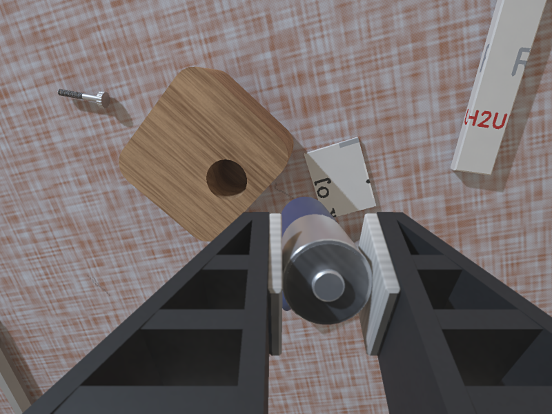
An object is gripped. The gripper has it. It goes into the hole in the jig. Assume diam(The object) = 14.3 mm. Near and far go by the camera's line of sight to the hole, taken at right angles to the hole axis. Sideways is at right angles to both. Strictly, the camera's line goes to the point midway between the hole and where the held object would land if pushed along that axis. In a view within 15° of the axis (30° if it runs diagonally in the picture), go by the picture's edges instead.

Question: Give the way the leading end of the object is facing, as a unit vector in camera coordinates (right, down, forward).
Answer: [0.00, -0.17, 0.99]

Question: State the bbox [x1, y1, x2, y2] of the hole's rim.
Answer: [206, 159, 247, 199]

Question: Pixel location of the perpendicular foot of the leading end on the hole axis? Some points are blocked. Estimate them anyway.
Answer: (197,208)

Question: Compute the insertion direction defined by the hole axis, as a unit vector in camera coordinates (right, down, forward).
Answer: [0.11, -0.32, 0.94]

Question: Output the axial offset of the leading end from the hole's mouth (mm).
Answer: 34.7 mm

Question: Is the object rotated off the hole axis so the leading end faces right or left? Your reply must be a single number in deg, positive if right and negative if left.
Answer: -1

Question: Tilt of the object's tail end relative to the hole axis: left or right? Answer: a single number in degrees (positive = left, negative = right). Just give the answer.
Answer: -1

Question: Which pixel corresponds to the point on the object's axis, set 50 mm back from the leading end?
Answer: (327,283)

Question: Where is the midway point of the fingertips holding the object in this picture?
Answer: (319,248)

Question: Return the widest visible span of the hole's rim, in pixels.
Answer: 42 px

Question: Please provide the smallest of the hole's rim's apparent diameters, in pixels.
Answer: 39 px

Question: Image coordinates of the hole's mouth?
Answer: (226,180)

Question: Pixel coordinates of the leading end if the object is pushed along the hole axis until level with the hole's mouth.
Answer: (308,189)

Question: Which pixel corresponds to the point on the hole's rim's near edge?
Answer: (235,162)

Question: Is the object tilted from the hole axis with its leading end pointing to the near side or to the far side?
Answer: Far side

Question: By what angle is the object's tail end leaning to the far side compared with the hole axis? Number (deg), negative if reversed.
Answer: -11

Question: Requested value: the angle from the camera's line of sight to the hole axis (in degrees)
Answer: 20°

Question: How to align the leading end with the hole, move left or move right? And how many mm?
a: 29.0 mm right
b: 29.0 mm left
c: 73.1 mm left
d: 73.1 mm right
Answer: b

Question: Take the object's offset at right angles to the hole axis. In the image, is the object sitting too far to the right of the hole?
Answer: Yes

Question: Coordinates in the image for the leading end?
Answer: (304,221)
